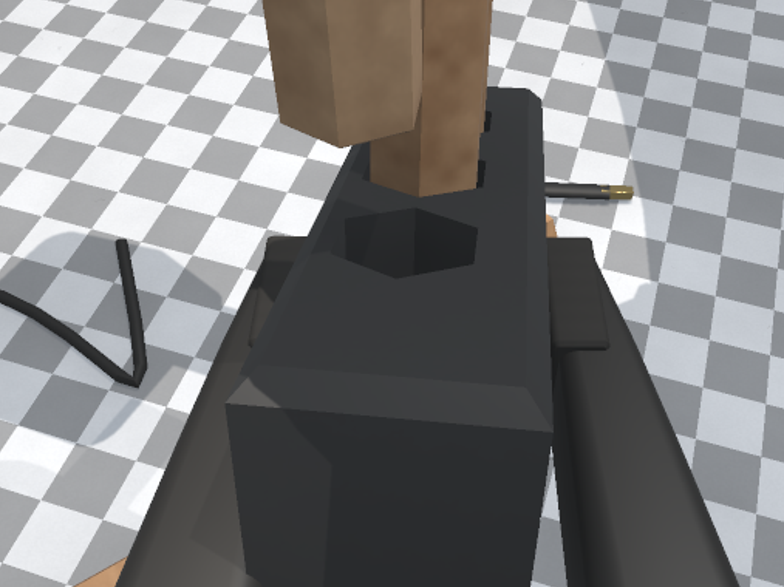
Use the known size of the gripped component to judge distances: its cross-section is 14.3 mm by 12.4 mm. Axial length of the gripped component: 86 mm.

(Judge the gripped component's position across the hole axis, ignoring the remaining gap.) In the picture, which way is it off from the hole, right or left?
left
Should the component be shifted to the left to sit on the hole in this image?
No
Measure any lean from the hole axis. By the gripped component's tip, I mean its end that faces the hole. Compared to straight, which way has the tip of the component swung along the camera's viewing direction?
Away from the camera
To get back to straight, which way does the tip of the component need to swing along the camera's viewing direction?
Toward the camera
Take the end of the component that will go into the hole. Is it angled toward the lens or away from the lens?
Away from the lens
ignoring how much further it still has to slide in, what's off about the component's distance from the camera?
it's too far
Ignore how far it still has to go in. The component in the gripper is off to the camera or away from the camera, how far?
Away from the camera, 0.8 mm.
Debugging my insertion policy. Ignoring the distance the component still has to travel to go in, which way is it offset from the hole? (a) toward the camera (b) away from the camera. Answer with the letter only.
b
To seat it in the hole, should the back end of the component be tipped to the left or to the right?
right
